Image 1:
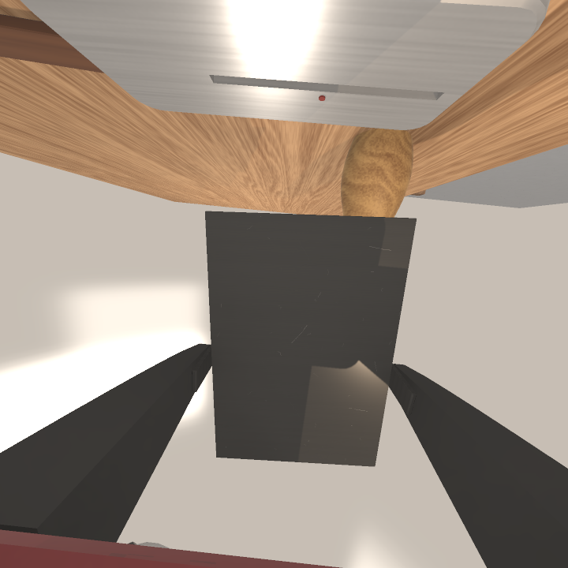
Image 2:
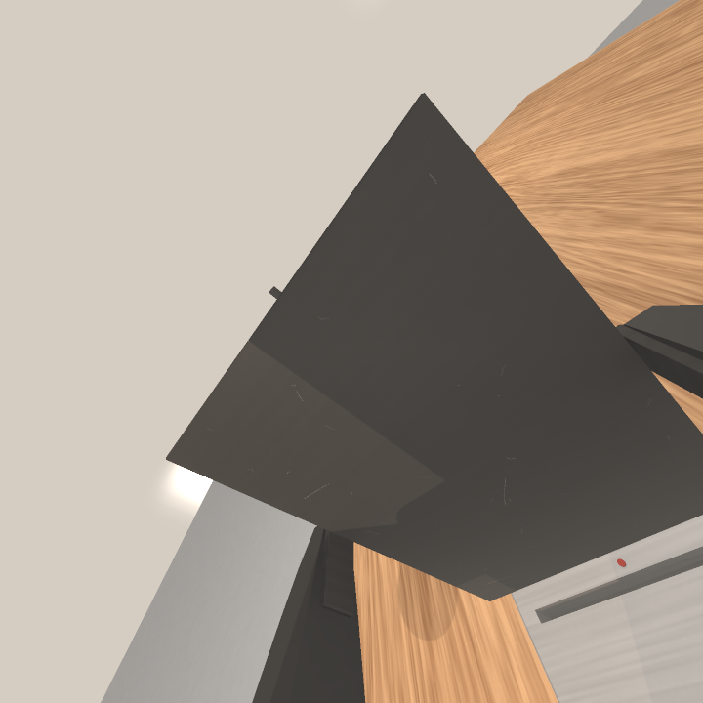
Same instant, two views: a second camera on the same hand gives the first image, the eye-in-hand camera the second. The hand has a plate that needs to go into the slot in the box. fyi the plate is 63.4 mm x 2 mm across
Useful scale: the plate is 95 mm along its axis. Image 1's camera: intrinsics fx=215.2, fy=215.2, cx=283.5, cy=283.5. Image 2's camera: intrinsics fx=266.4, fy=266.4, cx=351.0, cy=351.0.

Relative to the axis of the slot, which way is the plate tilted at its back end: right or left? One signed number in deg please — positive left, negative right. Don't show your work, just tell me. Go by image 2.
4
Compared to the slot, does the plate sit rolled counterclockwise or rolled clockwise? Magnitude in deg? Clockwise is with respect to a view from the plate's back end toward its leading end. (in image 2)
2° clockwise
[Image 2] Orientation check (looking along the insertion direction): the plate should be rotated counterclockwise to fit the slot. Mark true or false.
True
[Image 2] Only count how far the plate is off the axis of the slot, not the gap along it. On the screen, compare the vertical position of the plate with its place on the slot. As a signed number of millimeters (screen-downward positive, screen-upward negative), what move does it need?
-3.4 mm
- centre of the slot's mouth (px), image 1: (323, 87)
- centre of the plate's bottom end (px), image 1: (309, 214)
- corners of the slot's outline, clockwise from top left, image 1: (209, 74), (444, 92), (436, 100), (213, 83)
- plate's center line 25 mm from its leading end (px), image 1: (304, 293)
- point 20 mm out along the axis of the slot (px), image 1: (314, 165)
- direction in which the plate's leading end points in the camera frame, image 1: [0.04, -0.97, -0.23]
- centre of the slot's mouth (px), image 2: (635, 580)
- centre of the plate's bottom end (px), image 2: (594, 553)
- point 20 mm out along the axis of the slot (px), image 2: (607, 557)
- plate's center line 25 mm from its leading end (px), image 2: (537, 515)
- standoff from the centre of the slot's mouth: 0.0348 m
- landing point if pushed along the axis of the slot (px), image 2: (646, 595)
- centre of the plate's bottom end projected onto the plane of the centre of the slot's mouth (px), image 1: (325, 79)
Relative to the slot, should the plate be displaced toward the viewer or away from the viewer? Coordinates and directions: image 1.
Away from the viewer
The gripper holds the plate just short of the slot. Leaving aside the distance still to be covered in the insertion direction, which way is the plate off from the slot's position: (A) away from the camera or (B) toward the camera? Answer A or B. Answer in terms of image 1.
B
